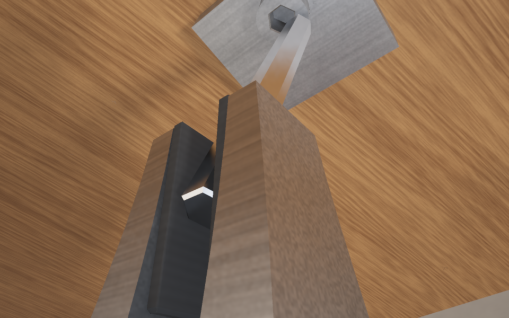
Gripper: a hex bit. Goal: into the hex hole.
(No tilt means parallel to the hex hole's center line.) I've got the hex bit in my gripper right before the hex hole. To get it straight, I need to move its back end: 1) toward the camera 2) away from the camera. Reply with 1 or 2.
2
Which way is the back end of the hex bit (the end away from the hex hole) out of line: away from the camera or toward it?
Toward it
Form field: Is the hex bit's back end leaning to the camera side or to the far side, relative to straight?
The back end leans 3° to the camera side.
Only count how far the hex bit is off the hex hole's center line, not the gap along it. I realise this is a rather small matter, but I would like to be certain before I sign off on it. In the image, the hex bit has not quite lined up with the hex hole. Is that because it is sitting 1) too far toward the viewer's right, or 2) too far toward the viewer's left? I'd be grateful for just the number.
1
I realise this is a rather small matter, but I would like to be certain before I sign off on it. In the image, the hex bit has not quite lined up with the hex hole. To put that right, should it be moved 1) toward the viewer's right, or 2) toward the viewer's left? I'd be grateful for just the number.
2
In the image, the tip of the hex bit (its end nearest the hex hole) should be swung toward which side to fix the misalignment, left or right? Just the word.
left
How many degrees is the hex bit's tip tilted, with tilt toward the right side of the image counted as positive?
7°
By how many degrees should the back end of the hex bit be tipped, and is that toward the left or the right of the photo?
7°, toward the right.
